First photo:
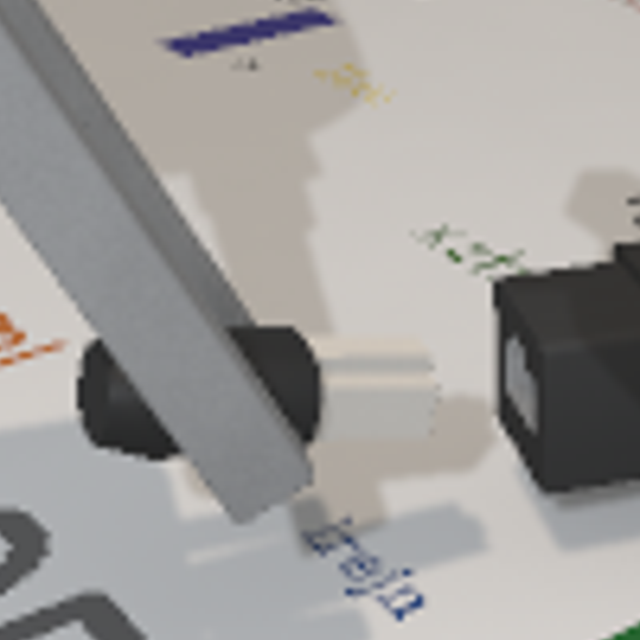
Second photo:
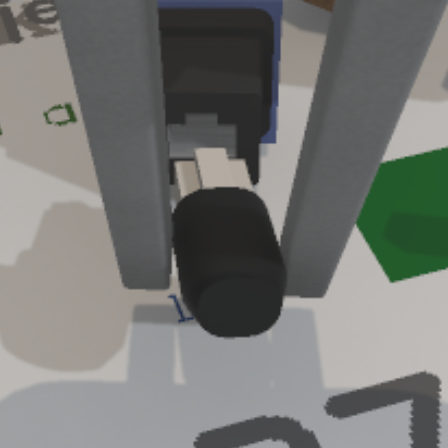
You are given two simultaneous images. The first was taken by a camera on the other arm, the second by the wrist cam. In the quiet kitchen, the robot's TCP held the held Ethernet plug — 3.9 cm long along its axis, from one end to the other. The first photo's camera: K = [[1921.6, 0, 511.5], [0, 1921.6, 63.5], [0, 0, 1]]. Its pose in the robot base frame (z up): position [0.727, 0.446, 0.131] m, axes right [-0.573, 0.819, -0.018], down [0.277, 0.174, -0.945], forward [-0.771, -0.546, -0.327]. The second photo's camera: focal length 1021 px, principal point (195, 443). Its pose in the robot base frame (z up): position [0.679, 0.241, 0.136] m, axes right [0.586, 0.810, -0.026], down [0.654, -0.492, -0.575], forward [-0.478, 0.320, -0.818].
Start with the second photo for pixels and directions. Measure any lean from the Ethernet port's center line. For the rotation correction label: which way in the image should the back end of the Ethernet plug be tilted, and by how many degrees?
Left, 7.8°

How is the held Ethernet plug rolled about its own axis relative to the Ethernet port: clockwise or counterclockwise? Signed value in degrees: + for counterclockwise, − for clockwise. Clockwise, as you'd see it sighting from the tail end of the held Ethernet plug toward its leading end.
-2.7

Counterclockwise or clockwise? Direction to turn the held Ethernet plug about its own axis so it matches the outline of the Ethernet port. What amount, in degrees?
Counterclockwise, 2.7°

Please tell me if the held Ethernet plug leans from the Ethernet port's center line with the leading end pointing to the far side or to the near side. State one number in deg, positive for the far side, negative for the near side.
13.6
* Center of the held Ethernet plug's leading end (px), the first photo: (417, 387)
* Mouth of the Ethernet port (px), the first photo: (518, 384)
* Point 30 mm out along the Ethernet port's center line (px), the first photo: (273, 423)
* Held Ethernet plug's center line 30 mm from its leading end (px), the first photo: (171, 392)
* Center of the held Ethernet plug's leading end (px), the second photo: (208, 178)
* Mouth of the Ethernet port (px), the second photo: (202, 141)
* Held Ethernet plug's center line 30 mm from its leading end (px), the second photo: (231, 274)
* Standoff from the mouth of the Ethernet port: 13.0 mm
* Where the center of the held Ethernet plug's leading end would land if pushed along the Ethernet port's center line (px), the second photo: (211, 128)
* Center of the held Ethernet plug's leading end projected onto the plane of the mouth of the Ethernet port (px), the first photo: (522, 370)
